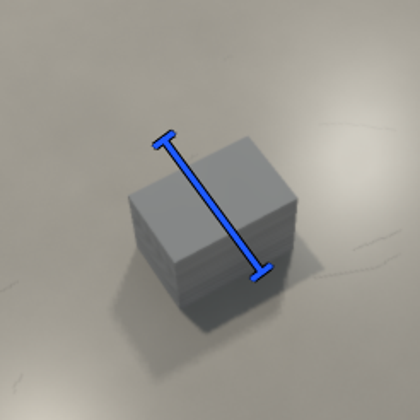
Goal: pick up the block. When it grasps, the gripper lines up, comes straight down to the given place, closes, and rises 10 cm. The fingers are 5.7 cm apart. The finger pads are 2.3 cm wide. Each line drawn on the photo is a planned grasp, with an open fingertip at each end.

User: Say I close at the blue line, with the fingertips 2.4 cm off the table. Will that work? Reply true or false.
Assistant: true
